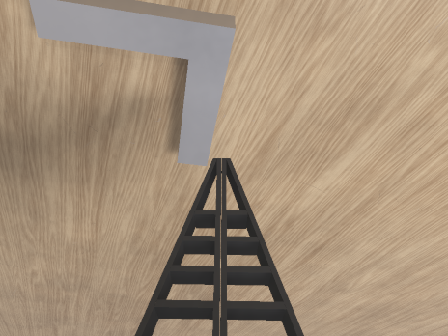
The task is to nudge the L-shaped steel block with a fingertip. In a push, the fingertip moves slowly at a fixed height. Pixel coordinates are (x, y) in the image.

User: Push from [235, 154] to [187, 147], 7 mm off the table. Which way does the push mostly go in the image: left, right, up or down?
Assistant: left

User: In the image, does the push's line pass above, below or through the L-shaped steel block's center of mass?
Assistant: Below it

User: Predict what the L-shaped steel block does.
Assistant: It slides, and turns clockwise by about 15° (seen from above).
